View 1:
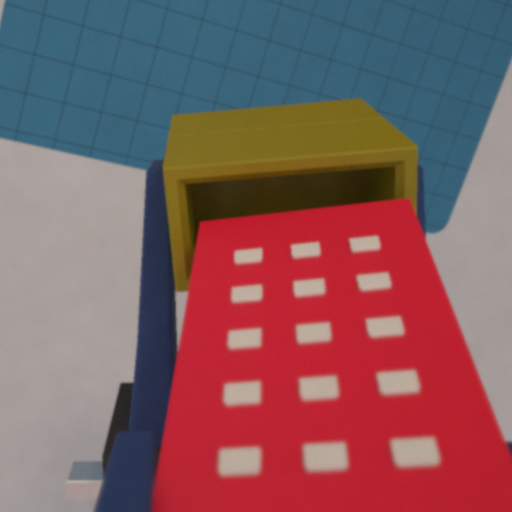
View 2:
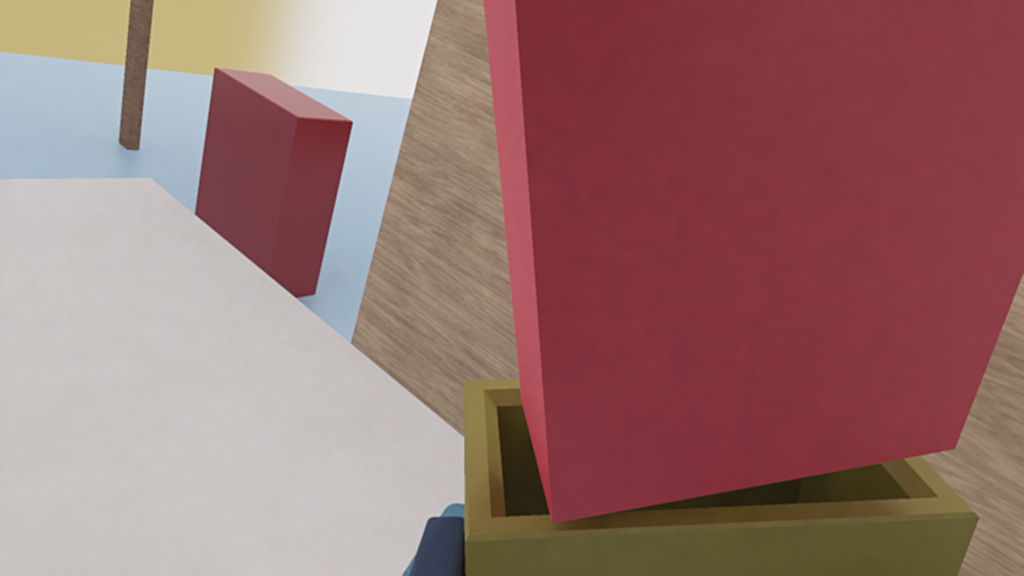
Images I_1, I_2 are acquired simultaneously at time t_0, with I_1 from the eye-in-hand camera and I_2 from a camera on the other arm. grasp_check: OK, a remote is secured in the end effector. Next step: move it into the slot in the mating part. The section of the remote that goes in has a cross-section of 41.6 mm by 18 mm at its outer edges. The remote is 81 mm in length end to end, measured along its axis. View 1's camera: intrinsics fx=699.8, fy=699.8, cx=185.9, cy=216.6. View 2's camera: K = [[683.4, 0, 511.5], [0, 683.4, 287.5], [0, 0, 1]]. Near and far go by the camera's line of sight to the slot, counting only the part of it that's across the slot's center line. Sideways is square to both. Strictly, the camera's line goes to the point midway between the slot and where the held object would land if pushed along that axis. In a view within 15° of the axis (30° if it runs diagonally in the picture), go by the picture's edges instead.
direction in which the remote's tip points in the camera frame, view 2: [0.08, 0.83, 0.55]
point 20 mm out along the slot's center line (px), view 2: (707, 282)
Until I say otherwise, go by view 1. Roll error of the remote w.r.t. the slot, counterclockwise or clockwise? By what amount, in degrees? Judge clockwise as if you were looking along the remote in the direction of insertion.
counterclockwise, 5°
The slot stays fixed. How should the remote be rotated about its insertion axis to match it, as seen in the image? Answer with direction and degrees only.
clockwise 5 degrees
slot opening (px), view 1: (292, 222)
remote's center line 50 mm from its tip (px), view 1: (323, 422)
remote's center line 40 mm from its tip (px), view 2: (765, 61)
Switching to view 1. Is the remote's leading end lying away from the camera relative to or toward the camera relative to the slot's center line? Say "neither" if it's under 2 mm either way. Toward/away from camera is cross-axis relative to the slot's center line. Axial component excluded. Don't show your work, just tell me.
away
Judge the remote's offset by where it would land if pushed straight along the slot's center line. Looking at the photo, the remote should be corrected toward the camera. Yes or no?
Yes
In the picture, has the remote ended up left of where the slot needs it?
No
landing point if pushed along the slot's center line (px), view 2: (716, 457)
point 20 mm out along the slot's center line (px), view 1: (305, 260)
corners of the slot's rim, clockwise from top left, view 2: (496, 395), (824, 385), (915, 487), (505, 505)
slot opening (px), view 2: (686, 437)
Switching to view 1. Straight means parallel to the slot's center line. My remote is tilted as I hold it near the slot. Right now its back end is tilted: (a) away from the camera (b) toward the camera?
a
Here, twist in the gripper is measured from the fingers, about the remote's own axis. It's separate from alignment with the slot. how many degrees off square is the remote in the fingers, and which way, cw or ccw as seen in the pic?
12° ccw
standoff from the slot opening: 3.9 mm
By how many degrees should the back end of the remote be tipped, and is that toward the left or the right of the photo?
8°, toward the right.
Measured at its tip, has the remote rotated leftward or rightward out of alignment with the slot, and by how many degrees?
Rightward, 8°
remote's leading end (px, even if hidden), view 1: (306, 245)
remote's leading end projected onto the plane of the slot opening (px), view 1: (303, 238)
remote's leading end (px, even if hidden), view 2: (720, 428)
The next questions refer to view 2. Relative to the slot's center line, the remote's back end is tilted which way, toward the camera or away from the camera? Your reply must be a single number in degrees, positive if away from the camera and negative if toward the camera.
-10
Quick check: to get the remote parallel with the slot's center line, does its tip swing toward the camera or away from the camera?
toward
